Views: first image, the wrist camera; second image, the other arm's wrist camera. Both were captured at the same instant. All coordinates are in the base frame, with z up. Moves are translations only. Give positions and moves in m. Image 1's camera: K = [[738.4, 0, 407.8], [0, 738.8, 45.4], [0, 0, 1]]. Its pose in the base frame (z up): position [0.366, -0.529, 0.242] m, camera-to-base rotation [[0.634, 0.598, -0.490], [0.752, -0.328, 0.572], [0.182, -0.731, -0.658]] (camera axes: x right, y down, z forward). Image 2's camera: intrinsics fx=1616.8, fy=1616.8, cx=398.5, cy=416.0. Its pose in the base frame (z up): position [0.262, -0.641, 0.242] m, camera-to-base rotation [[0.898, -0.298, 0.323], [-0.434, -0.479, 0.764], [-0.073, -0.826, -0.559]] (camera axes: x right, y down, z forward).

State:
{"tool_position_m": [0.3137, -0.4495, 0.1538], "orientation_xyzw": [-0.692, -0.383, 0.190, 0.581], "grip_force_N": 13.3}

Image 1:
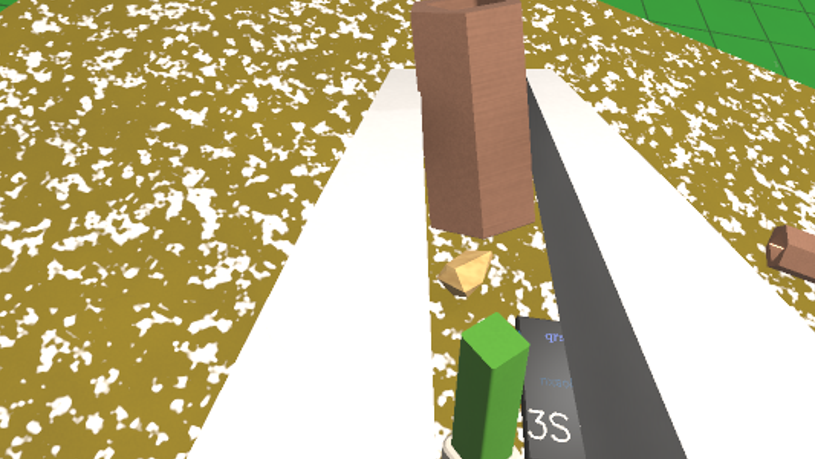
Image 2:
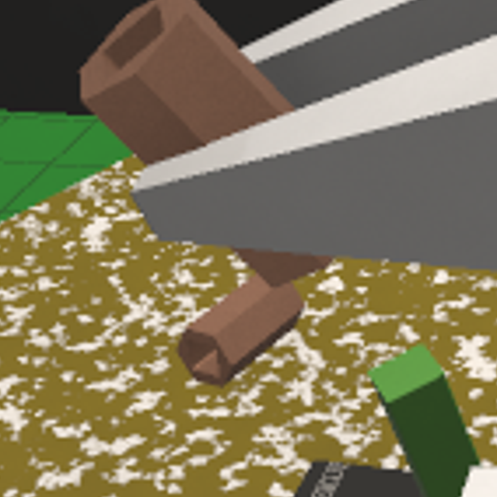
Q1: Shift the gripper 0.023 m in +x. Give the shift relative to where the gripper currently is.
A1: [0.0230, 0.0000, 0.0000]
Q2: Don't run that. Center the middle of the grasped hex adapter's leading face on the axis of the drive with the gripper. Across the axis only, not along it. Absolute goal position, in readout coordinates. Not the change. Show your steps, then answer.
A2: Now at [0.3137, -0.4495, 0.1538]
Move by [0.0042, 0.0022, 0.0011]
x: 0.3137 + 0.0042 = 0.3179
y: -0.4495 + 0.0022 = -0.4473
z: 0.1538 + 0.0011 = 0.1549
Final answer: [0.3179, -0.4473, 0.1549]
